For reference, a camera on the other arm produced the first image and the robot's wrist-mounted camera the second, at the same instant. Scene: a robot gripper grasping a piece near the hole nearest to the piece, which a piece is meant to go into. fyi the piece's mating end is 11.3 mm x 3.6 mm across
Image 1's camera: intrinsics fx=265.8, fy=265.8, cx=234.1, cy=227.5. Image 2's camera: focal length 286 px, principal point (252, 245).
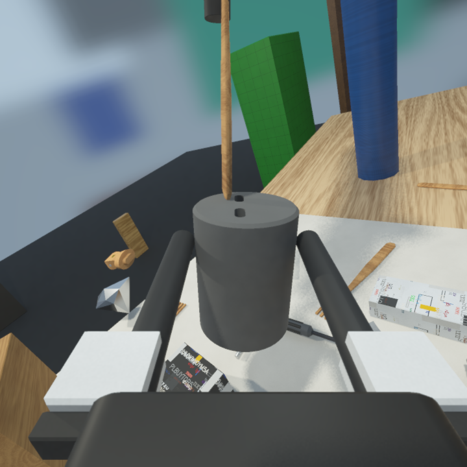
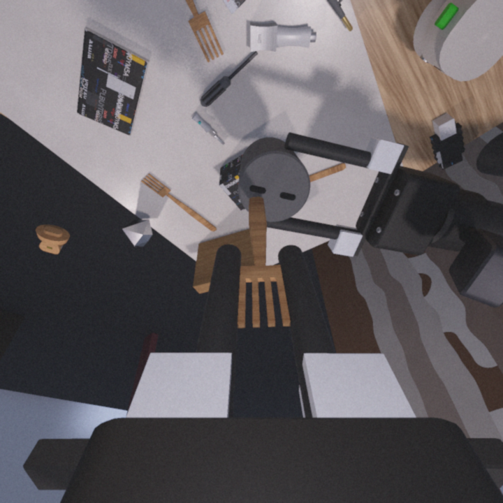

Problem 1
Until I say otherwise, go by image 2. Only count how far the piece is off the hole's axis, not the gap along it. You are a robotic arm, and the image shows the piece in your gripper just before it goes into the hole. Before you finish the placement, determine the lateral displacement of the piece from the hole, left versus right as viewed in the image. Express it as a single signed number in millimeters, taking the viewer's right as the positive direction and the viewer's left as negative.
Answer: -1.7 mm
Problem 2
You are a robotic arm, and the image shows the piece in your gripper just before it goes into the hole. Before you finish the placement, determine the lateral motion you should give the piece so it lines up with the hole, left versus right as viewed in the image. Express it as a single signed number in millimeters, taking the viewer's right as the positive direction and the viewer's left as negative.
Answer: +1.7 mm
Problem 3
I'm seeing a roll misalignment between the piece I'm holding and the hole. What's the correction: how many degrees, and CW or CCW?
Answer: 16° CW
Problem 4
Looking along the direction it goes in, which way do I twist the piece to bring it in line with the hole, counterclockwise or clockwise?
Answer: Twist it 16° clockwise.
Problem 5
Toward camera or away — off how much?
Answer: 6.7 mm away from the camera.
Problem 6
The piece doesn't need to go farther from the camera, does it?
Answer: No, it doesn't.
